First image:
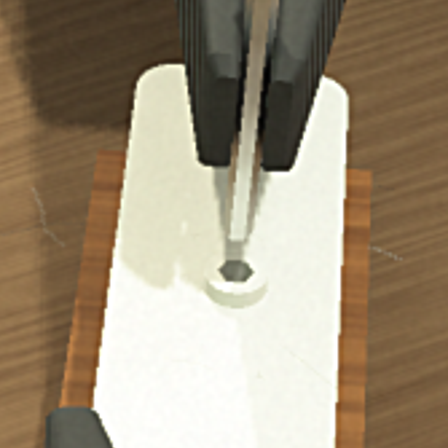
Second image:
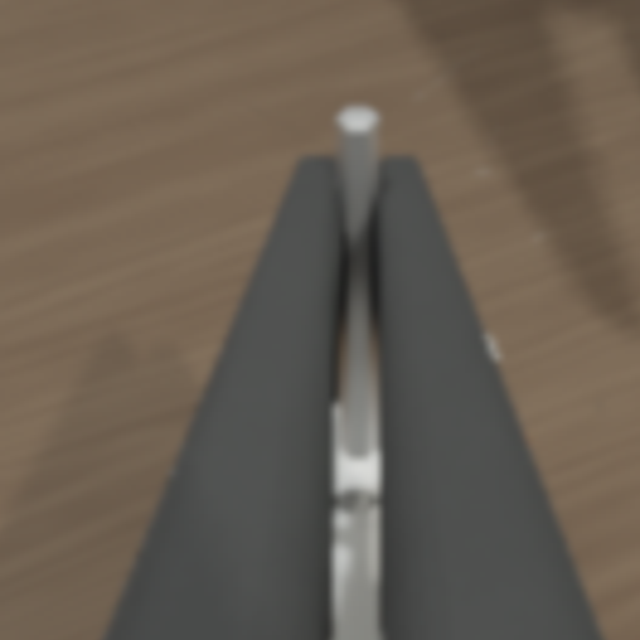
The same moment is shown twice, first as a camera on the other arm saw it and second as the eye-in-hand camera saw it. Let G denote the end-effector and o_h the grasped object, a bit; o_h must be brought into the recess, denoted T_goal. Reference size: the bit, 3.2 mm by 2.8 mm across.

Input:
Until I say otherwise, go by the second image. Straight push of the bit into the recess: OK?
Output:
Yes. It's lined up and straight, so push it straight in.
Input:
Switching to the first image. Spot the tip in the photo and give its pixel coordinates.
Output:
x=237, y=232
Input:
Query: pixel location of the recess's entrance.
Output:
x=236, y=271
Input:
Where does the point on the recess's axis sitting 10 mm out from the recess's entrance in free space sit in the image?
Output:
x=244, y=202
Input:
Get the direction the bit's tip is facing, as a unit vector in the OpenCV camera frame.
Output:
[0.02, 0.65, 0.76]
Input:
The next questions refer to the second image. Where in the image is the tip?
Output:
x=359, y=450
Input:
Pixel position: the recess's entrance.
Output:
x=355, y=501
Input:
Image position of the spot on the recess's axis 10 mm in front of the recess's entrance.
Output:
x=354, y=410
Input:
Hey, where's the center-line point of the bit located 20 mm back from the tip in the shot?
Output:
x=358, y=254
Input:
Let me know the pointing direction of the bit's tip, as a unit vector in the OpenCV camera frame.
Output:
[0.00, 0.84, 0.55]
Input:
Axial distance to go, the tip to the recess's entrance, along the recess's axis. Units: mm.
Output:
5.6 mm
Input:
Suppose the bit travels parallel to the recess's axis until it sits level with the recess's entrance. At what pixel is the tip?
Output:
x=359, y=501
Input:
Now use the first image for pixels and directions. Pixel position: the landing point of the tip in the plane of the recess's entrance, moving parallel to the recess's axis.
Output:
x=233, y=271
